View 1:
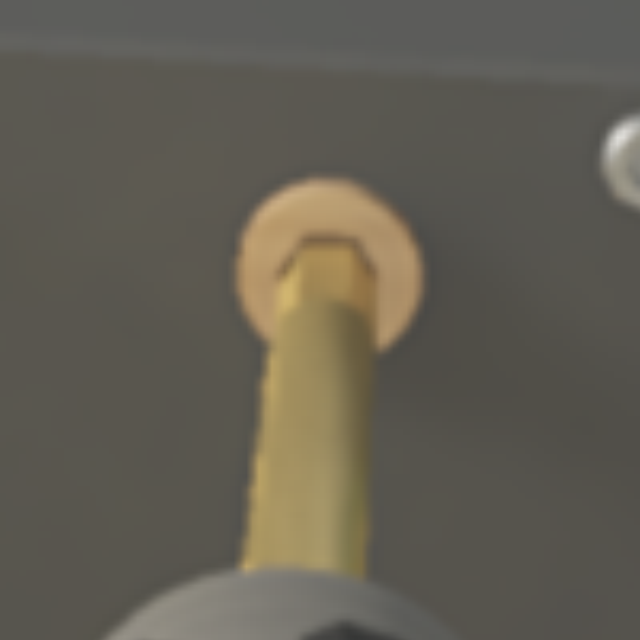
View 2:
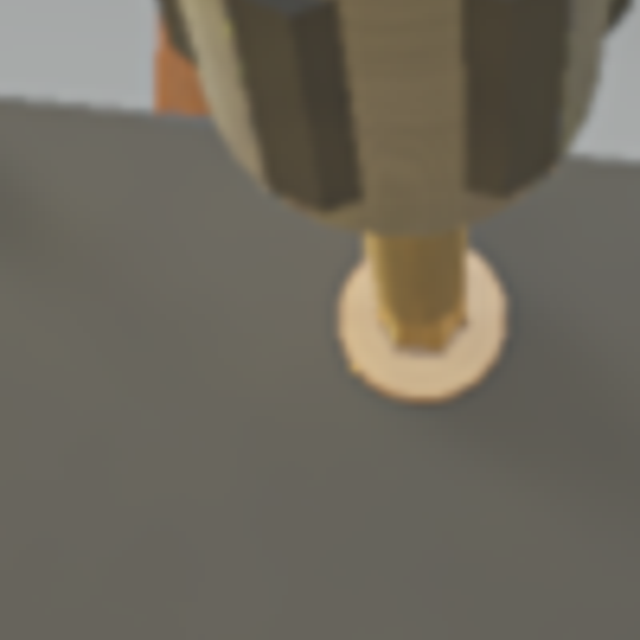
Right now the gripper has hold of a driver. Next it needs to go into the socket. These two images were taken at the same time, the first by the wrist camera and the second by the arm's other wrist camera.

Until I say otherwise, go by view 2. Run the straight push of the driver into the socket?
No. Twist the driver 3° clockwise, as seen from its tail end. Then slide it straight in.
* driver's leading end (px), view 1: (329,287)
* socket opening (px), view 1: (329,278)
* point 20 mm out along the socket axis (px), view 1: (318,400)
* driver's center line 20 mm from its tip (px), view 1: (318,410)
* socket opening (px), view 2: (422,317)
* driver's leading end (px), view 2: (422,313)
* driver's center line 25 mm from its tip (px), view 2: (415,223)
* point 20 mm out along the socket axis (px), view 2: (417,248)
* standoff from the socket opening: 1.4 mm
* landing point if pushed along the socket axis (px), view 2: (422,317)
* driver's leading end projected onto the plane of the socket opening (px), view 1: (329,279)
